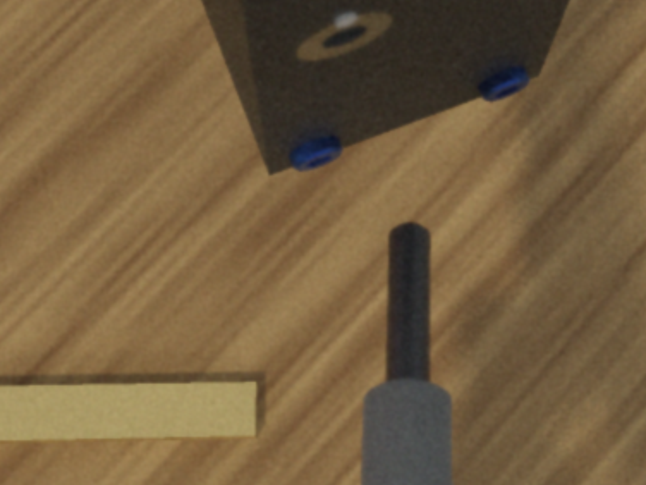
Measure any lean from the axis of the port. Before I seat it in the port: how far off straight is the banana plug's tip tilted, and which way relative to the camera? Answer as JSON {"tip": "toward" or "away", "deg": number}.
{"tip": "away", "deg": 25.7}
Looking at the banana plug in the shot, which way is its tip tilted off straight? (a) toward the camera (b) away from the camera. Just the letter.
b
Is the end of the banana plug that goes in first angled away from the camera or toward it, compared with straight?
away
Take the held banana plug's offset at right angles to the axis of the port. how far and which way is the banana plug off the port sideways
1 mm left
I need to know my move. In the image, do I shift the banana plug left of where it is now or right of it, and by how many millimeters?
Right of it, 1 mm
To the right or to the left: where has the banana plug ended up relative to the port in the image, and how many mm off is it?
To the left, 1 mm
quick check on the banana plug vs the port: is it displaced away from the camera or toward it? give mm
away from the camera, 9 mm
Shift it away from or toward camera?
Toward
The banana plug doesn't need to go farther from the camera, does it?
No, it doesn't.
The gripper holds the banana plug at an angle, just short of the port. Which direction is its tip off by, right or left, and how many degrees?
Right, 18.7 degrees
